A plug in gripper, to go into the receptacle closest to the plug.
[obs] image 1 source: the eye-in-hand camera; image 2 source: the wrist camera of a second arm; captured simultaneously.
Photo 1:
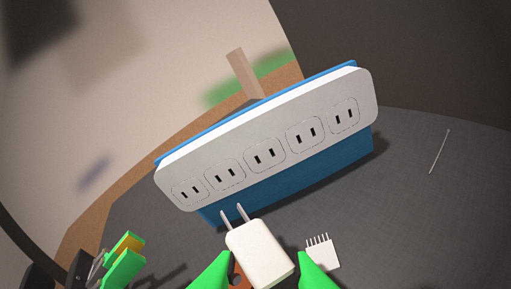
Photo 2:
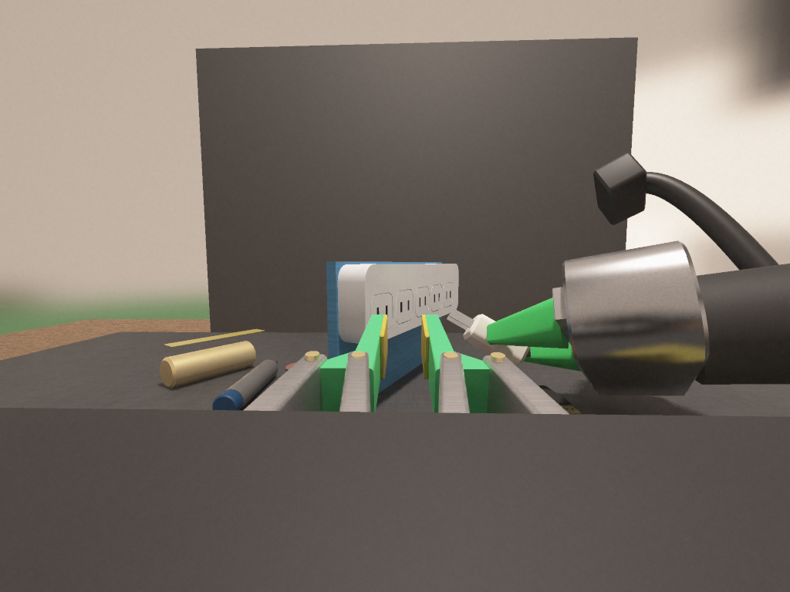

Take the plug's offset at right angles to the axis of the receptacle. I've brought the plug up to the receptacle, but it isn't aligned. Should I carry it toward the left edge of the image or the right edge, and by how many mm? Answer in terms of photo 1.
The left edge, 3.2 mm
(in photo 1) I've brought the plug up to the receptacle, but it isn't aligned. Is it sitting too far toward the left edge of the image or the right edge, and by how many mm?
The right edge, 3.2 mm
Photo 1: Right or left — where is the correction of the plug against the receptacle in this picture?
Left
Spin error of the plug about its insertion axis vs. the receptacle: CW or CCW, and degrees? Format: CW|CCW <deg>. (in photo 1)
CW 26.5
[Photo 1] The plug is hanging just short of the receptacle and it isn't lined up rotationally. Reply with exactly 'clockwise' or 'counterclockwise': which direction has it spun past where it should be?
clockwise
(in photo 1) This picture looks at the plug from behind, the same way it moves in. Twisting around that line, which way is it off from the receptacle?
Clockwise.
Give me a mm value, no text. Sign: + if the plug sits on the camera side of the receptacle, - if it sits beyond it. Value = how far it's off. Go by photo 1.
-2.8
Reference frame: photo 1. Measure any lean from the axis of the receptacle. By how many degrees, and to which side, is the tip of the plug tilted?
26.9° to the left
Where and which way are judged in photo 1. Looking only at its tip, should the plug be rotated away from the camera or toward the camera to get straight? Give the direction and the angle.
Away from the camera, 19.4°
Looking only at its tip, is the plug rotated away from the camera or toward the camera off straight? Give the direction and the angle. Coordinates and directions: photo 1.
Toward the camera, 19.4°
